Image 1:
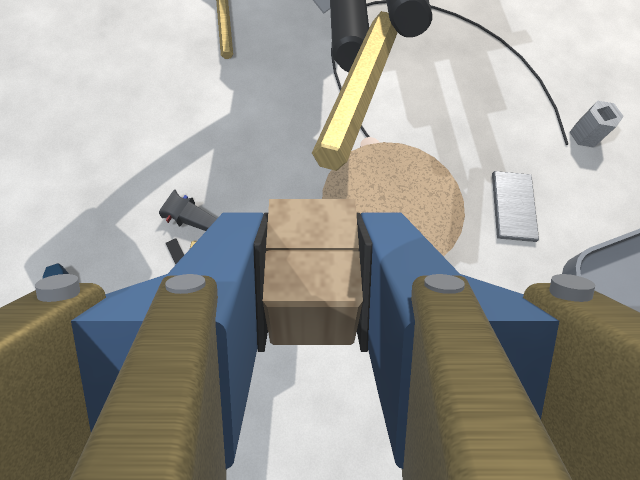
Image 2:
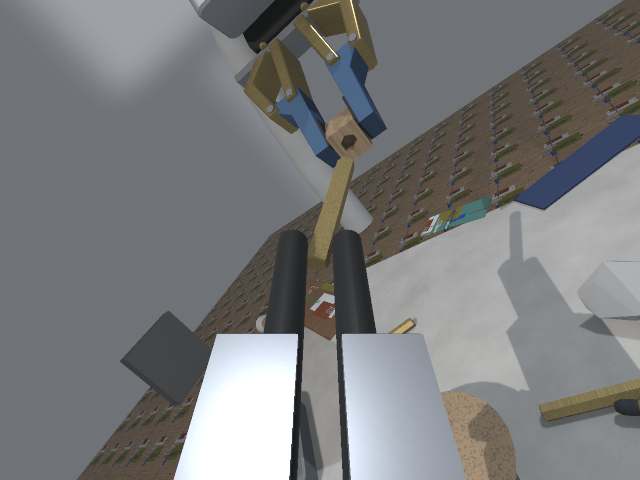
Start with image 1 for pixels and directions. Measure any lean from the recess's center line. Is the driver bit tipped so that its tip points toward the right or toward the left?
Its tip points toward the left.
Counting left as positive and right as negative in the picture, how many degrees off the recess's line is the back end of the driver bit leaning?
-18°
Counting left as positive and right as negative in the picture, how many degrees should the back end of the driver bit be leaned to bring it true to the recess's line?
18°
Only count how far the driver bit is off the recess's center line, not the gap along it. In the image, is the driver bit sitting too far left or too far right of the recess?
Right
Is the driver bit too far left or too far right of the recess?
right
